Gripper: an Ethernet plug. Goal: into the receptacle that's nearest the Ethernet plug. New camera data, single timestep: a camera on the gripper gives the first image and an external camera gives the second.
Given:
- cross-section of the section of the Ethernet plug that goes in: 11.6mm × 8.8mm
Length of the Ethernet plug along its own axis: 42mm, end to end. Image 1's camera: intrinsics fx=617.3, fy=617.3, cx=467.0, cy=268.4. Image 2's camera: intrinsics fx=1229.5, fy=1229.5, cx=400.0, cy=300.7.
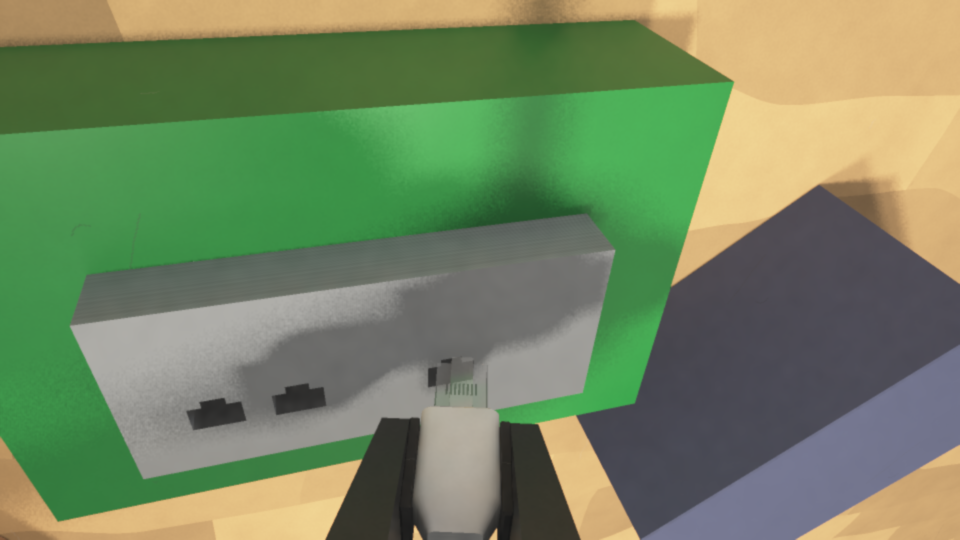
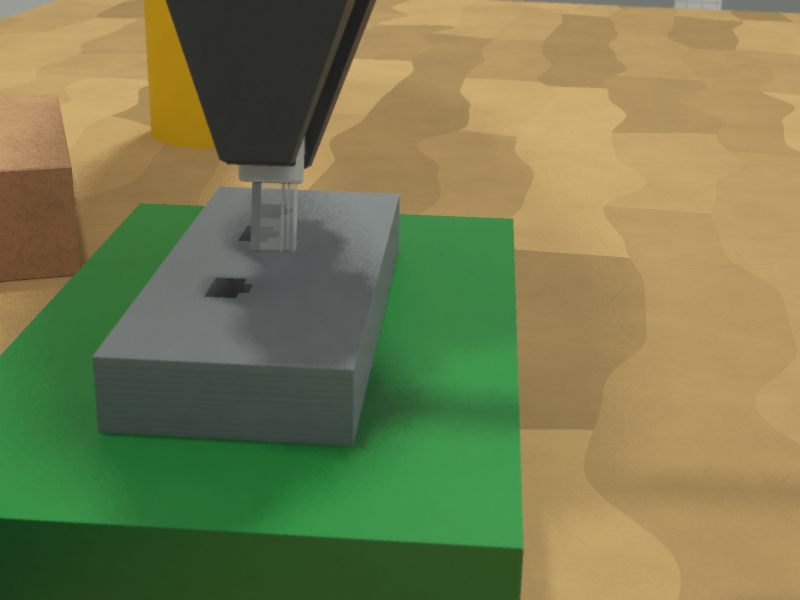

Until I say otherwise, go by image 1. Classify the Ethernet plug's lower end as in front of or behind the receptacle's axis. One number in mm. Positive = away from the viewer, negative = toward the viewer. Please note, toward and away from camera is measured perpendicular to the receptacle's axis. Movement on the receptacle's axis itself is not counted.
-10
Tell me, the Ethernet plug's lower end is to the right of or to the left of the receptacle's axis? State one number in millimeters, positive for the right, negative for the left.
3
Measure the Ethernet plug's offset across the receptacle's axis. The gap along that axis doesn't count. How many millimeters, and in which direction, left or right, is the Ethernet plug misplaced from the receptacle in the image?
3 mm, right
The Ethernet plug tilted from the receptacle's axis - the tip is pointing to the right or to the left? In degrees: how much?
Right, 16 deg
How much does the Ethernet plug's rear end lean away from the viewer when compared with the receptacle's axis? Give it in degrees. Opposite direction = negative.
-4
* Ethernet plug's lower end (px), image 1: [462, 372]
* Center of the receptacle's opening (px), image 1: [451, 373]
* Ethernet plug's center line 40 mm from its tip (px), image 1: [455, 533]
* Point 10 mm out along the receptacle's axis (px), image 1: [461, 403]
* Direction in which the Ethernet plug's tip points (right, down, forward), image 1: [0.02, -0.61, 0.79]
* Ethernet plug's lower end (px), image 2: [269, 250]
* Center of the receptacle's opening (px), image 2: [225, 287]
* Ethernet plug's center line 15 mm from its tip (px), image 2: [271, 182]
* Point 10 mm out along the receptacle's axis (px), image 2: [224, 245]
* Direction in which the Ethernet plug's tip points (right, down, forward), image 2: [-0.03, 1.00, 0.09]
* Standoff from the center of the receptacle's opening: 9 mm
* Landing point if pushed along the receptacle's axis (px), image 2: [270, 289]
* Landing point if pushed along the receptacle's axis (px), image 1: [452, 345]
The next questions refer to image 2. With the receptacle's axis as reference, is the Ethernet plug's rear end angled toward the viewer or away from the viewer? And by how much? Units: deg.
Away, 17 deg
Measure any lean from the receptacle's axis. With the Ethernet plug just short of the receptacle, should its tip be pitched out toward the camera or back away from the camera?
Back away from the camera
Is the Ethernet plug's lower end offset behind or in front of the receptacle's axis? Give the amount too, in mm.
In front, 2 mm
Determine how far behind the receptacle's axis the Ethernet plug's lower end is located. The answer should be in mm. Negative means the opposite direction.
-2
